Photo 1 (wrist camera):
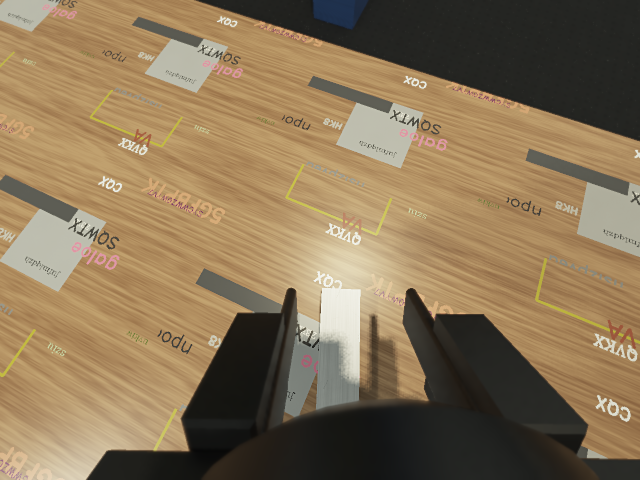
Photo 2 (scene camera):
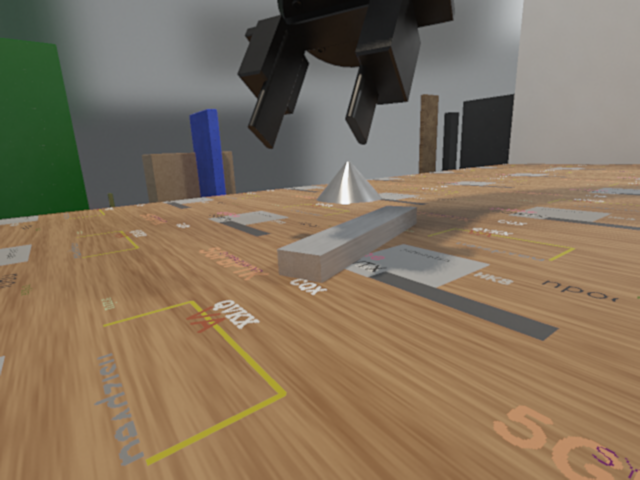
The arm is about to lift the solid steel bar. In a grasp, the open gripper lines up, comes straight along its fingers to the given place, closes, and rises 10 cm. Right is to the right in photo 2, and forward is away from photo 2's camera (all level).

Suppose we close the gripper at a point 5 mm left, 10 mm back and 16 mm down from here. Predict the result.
The fingers miss it, and close on air.
